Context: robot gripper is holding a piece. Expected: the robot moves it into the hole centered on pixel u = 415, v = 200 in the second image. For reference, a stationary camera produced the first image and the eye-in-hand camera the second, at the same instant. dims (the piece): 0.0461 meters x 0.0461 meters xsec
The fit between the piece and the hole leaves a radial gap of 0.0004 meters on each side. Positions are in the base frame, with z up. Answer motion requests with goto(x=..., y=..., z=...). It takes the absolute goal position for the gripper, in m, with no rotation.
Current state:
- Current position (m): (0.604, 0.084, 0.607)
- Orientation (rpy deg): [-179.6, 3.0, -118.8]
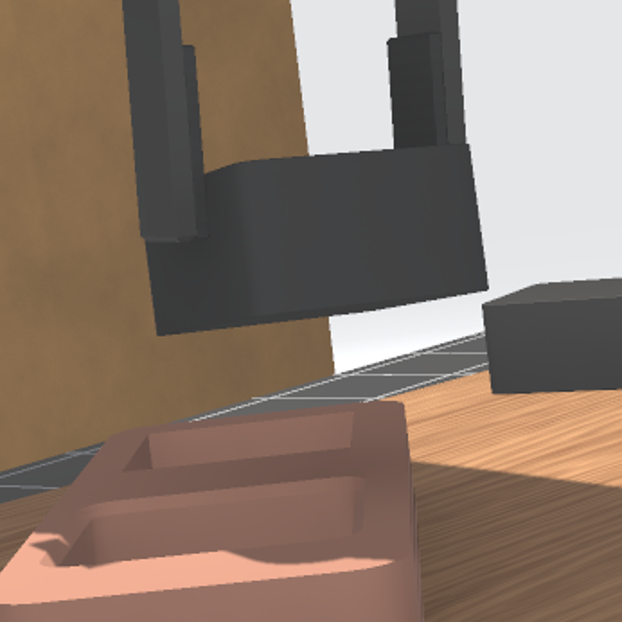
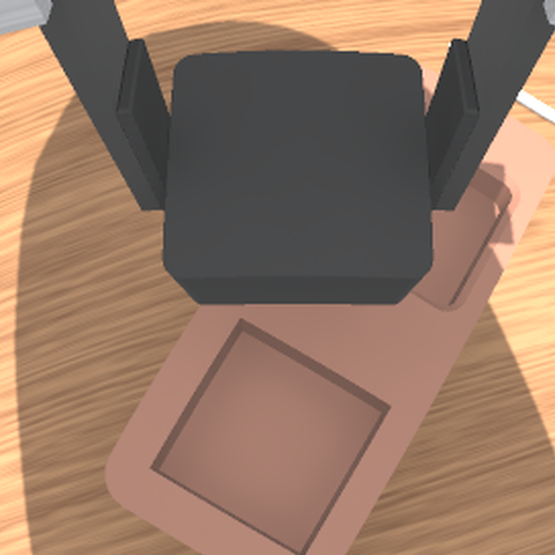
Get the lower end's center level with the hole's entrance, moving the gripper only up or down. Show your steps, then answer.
Now at (0.604, 0.084, 0.607)
Move by (0.000, 0.000, -0.028)
x: 0.604 + 0.000 = 0.604
y: 0.084 + 0.000 = 0.084
z: 0.607 - 0.028 = 0.579
Answer: goto(x=0.604, y=0.084, z=0.579)
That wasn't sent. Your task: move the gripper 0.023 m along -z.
goto(x=0.604, y=0.084, z=0.584)
